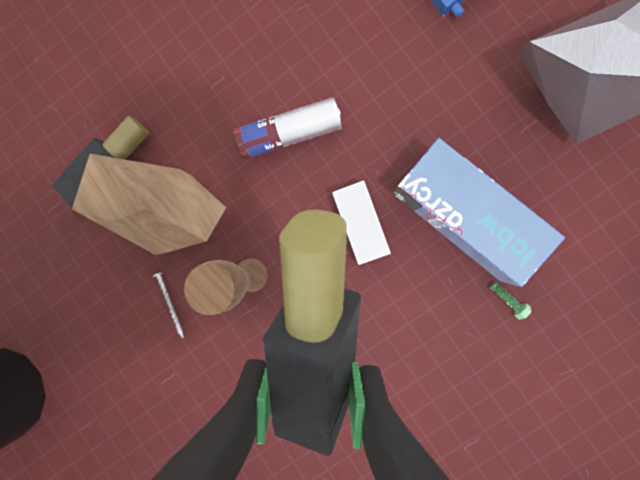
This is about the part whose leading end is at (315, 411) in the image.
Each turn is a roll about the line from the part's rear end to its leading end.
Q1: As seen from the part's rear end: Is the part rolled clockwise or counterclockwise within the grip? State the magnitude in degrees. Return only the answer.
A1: 19° clockwise
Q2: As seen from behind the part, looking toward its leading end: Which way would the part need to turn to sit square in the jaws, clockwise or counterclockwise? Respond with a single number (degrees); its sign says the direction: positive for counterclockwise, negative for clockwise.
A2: 19
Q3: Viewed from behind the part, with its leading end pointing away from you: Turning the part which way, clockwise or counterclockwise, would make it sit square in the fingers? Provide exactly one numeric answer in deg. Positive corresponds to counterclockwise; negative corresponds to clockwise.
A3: 19
